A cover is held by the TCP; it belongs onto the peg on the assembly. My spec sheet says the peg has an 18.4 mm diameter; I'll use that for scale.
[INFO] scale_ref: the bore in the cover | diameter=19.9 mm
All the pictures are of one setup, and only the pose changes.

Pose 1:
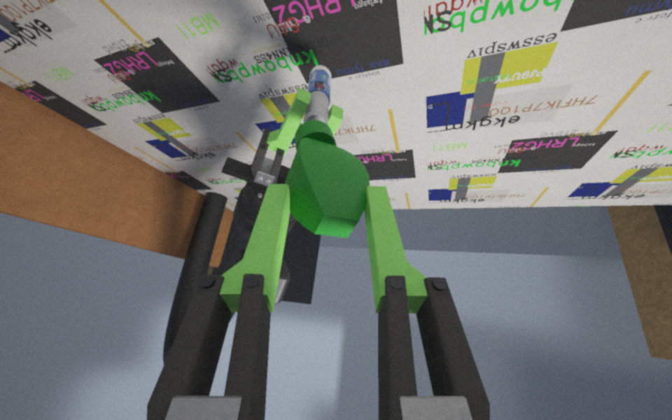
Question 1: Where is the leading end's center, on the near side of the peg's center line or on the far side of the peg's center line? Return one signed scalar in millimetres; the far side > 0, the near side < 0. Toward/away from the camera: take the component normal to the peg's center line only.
-1.7
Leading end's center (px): x=313, y=137
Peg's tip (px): x=315, y=124
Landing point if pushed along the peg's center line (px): x=315, y=121
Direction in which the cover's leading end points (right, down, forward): [-0.19, -0.71, 0.68]

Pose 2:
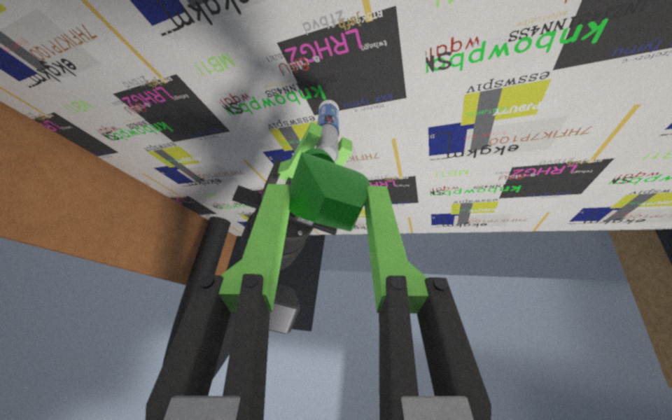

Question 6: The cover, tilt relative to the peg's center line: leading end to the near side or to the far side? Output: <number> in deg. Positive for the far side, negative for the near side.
16

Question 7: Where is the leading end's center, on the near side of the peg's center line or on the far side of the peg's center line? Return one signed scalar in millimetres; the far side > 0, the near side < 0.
-0.2
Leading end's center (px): x=315, y=166
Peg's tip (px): x=326, y=155
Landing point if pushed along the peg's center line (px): x=316, y=154
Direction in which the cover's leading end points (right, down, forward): [-0.20, -0.43, 0.88]

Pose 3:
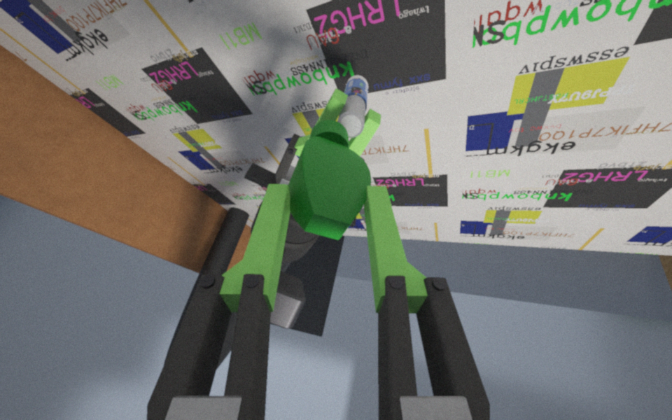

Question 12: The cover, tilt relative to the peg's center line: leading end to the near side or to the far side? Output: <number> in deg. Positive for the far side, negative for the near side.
-5

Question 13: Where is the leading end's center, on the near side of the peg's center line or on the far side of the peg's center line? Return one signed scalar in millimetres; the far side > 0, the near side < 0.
10.2
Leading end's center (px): x=329, y=137
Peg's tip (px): x=350, y=126
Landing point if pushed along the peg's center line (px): x=329, y=135
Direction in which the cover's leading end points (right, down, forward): [0.00, -0.72, 0.69]

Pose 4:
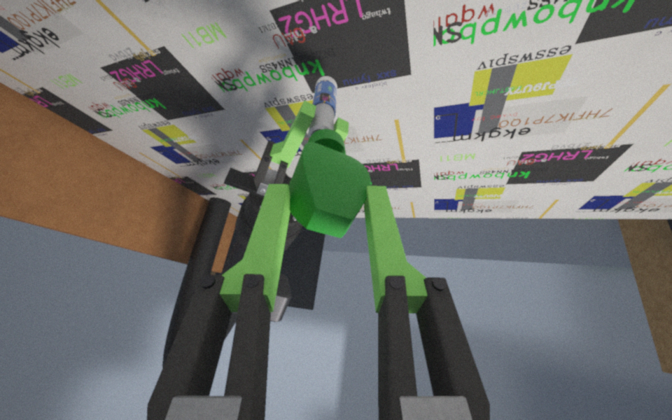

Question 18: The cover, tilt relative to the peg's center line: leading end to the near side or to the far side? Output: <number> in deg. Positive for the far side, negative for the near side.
6

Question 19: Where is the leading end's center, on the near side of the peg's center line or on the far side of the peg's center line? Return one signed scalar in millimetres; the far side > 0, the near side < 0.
0.8
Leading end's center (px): x=326, y=146
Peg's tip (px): x=320, y=138
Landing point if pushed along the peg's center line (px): x=326, y=139
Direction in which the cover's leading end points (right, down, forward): [-0.05, -0.64, 0.77]
